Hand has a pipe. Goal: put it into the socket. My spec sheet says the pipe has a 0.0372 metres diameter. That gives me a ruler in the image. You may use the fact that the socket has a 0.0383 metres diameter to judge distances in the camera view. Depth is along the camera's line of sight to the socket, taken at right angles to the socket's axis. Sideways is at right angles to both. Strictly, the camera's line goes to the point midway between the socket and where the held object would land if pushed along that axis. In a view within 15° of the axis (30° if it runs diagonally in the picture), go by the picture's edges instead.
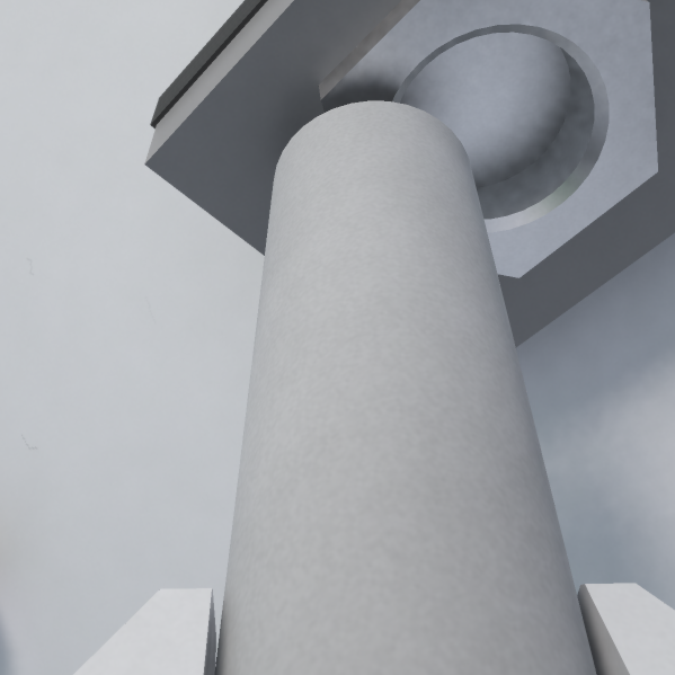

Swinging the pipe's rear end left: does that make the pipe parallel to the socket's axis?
no

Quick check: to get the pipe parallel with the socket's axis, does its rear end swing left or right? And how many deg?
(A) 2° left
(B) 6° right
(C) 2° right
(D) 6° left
B

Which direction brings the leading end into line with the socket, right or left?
right

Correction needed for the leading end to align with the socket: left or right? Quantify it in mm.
right, 25 mm

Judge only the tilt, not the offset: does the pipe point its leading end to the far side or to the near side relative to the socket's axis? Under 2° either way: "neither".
near side

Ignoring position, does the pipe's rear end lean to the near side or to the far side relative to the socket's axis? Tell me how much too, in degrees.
far side, 4°

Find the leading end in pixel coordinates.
(371, 190)

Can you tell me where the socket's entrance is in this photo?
(494, 136)

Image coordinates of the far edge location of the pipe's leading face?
(405, 260)

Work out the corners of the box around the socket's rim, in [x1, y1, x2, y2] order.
[393, 36, 598, 224]

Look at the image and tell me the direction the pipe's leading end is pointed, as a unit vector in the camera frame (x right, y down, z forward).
[0.06, -0.63, 0.78]

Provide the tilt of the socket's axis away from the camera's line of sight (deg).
29°

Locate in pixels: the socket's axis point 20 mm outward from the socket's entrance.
(523, 186)

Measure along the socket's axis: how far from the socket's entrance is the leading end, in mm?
5 mm

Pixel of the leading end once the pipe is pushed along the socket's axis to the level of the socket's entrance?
(369, 178)

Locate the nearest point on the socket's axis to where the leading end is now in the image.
(501, 147)
